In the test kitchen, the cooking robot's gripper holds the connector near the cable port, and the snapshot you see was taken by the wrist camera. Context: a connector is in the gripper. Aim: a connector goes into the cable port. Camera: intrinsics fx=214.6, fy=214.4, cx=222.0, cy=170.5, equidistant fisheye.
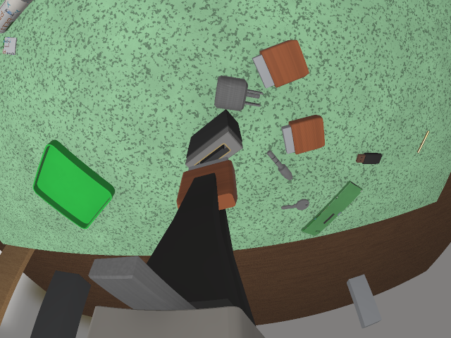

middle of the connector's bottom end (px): [209, 165]
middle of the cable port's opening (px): [211, 158]
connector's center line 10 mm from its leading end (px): [208, 172]
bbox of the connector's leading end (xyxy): [188, 156, 230, 174]
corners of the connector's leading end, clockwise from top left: [188, 167], [227, 156], [230, 164], [191, 174]
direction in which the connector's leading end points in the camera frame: [-0.01, -0.56, 0.83]
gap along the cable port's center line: 14 mm
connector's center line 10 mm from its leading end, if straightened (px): [208, 172]
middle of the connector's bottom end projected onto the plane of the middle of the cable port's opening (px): [209, 157]
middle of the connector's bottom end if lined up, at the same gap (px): [211, 166]
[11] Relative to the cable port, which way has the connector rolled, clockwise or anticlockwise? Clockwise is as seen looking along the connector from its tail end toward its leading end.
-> clockwise
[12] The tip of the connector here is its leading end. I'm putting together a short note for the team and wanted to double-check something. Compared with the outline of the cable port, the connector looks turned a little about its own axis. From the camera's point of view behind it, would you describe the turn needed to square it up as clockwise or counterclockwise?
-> Counterclockwise
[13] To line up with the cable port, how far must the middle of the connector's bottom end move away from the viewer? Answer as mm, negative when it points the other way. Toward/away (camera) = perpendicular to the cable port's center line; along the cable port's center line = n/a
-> 1
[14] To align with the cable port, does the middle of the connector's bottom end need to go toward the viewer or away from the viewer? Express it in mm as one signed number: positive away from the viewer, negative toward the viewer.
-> 1
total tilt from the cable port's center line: 1°
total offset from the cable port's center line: 2 mm
